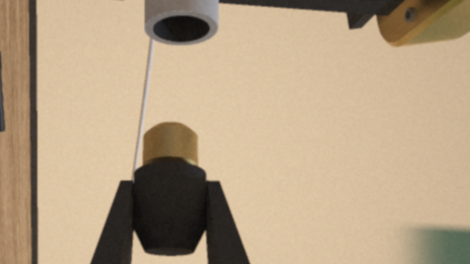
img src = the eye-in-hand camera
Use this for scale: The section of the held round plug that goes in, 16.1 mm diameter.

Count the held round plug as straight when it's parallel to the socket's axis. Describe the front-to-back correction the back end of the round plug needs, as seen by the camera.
Leaning away from the camera
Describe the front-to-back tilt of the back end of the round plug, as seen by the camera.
Leaning toward the camera
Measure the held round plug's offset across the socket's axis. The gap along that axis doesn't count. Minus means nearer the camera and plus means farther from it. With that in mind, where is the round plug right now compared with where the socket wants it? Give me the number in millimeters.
+2 mm
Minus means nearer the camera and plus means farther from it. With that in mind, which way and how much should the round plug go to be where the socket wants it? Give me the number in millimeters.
-2 mm
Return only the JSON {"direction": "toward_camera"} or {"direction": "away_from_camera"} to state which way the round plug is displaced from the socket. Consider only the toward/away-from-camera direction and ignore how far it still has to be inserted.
{"direction": "away_from_camera"}
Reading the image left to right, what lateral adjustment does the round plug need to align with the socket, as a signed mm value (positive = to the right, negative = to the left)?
+3 mm
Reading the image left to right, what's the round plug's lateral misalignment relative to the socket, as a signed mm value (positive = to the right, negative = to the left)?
-3 mm
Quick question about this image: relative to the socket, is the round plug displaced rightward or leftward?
It's displaced leftward.
